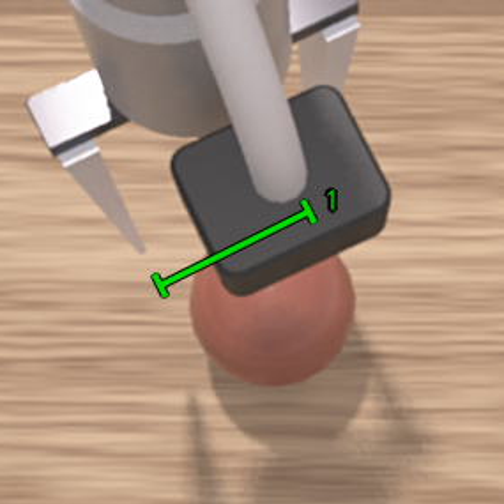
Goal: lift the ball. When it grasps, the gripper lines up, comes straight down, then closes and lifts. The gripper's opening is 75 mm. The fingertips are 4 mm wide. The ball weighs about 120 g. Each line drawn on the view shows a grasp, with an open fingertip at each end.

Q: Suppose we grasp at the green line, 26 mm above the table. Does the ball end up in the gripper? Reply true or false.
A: false
